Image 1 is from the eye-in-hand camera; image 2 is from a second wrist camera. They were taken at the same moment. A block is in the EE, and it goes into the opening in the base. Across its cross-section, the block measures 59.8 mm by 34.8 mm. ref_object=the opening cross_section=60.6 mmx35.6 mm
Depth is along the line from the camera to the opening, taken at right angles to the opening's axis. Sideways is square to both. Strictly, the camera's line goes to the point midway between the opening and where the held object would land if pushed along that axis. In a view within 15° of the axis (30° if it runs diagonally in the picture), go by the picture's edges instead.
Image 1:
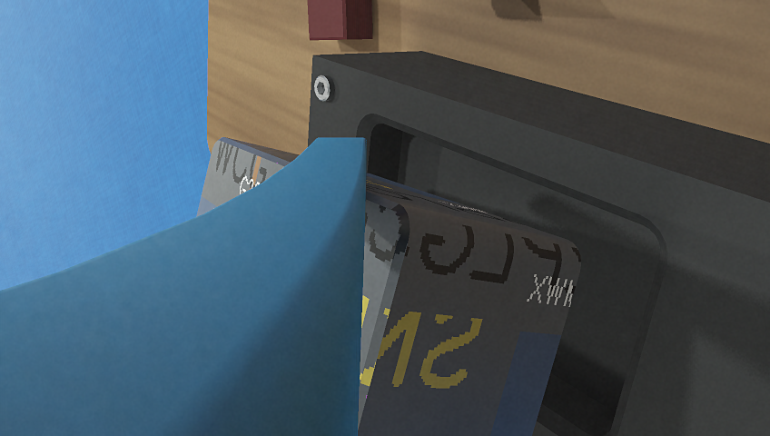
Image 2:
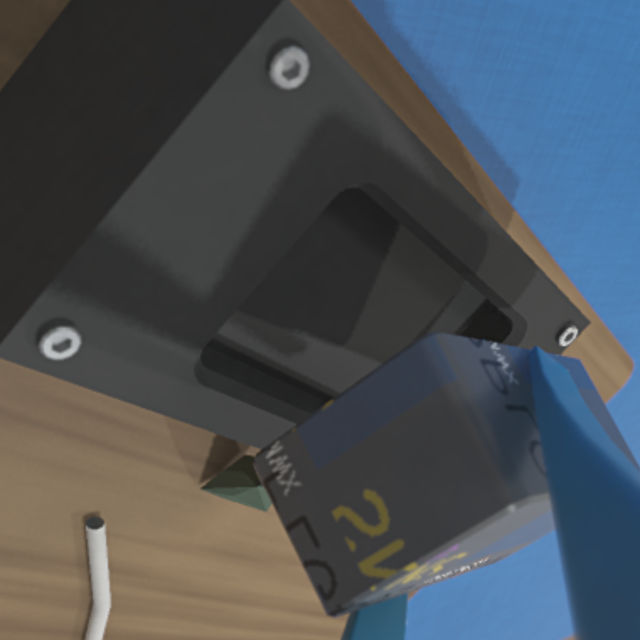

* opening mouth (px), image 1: (467, 266)
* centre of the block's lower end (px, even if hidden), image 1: (408, 306)
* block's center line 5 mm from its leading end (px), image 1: (381, 303)
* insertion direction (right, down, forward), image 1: [0.74, -0.19, 0.64]
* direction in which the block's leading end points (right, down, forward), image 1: [0.82, 0.16, 0.55]
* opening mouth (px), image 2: (385, 348)
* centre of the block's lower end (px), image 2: (435, 402)
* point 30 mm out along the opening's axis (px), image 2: (488, 464)
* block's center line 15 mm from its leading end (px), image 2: (478, 482)
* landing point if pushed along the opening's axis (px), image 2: (378, 337)
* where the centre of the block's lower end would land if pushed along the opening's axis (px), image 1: (482, 279)
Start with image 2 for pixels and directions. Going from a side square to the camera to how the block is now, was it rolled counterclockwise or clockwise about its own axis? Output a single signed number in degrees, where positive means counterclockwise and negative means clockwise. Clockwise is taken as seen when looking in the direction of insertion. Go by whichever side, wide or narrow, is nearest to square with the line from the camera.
24
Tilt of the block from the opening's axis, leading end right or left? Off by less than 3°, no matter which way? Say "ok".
right
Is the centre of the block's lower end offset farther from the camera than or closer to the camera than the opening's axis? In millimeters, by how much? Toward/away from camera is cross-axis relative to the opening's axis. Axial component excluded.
3 mm closer
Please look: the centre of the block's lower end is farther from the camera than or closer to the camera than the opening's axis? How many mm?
3 mm closer
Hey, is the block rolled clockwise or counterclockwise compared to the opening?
counterclockwise
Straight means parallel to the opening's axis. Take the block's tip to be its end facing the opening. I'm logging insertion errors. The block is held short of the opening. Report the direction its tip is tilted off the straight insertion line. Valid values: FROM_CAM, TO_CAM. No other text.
TO_CAM
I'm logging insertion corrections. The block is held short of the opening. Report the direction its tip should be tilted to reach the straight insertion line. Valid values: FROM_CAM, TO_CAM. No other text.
FROM_CAM
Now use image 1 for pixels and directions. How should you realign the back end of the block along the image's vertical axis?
Tilt it down
